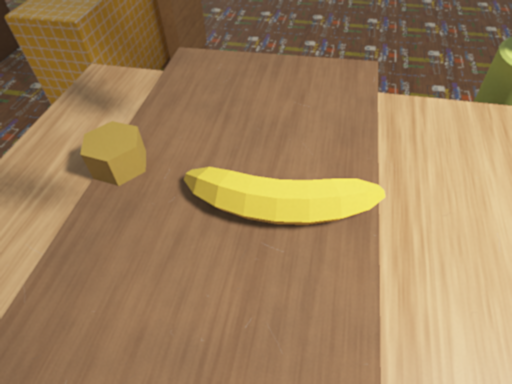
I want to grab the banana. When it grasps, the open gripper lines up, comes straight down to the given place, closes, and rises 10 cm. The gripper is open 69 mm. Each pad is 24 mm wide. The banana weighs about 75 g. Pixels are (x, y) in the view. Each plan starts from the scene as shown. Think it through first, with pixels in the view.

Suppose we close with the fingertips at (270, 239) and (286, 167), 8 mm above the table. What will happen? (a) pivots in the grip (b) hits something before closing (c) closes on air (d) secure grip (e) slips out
Way in: clear.
The fingers overlap it by 21 mm from their tips.
Width at the pads: 34 mm
Once gripped, the pads press on it about 5° from head-on.
Weight: about 75 g
Center of mass: (279, 196), 6 mm horizontally from the middle of where it's gripped
The pads can hold that.
Answer: d

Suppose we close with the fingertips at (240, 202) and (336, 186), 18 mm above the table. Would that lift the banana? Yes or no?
Way in: a finger hits the banana at (238, 191).
Answer: No
